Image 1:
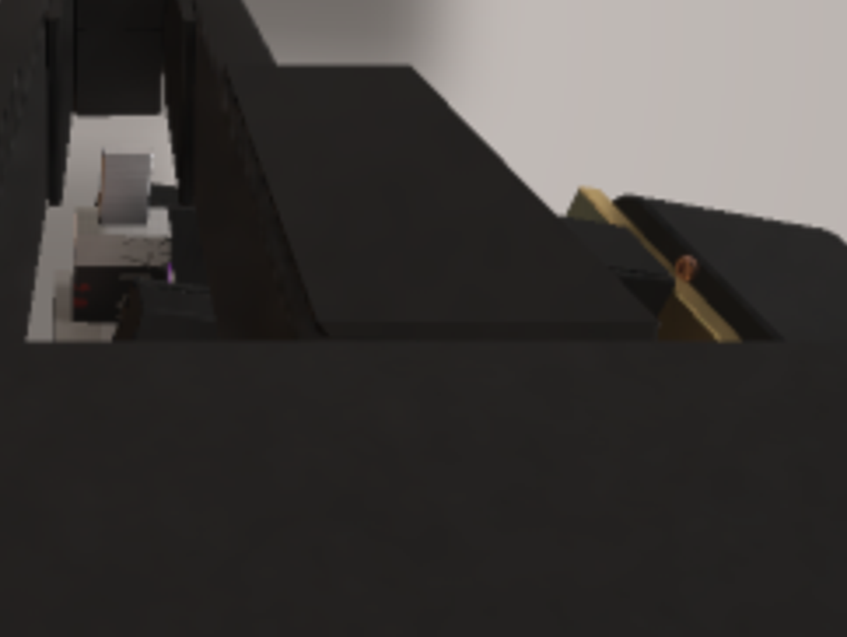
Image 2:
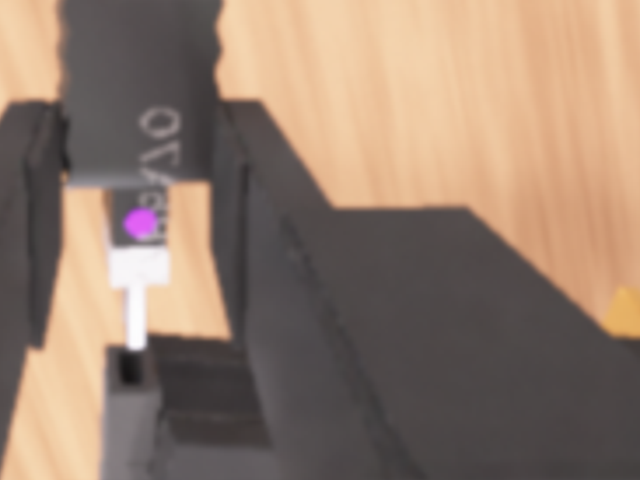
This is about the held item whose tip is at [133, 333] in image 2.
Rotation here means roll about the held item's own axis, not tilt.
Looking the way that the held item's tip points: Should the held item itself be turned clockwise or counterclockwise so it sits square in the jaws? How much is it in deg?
clockwise, 6.5 degrees
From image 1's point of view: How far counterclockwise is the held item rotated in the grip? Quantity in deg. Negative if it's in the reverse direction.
-6.5
